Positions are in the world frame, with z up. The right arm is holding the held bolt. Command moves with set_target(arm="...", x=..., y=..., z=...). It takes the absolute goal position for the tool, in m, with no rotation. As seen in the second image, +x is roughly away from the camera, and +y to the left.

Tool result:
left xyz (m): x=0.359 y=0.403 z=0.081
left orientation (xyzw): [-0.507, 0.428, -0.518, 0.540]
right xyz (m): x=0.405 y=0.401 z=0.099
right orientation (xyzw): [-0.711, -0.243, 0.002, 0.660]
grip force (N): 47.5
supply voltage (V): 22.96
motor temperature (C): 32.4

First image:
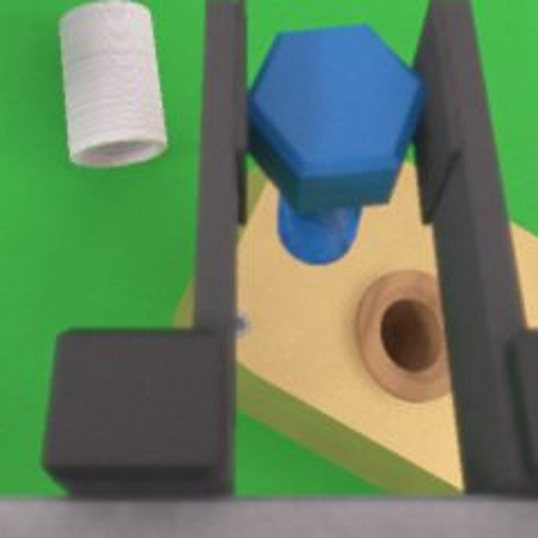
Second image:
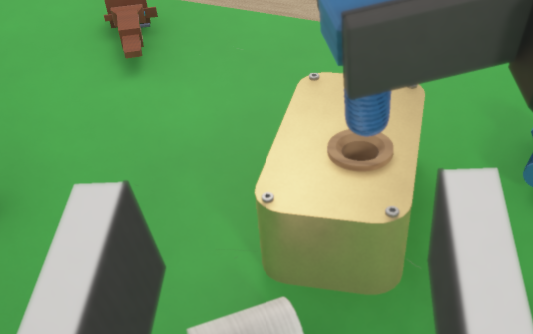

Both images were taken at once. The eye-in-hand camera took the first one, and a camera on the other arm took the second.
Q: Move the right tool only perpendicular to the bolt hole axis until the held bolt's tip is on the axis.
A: set_target(arm="right", x=0.438, y=0.404, z=0.099)
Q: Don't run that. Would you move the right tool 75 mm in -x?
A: set_target(arm="right", x=0.330, y=0.401, z=0.099)
